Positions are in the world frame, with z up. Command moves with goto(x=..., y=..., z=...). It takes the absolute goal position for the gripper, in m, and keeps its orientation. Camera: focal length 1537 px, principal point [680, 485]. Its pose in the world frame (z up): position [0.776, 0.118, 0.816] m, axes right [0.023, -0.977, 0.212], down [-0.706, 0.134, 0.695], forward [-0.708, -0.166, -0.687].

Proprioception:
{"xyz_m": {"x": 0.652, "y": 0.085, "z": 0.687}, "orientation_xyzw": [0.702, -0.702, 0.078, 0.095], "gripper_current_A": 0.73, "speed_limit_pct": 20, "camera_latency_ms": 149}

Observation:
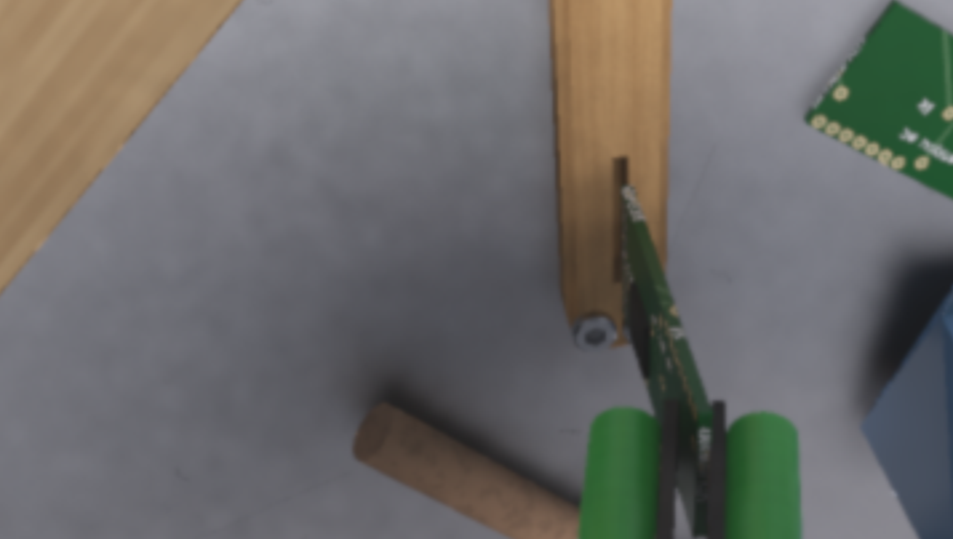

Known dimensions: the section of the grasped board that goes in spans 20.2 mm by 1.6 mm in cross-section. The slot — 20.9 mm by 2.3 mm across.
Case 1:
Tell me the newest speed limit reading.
20%
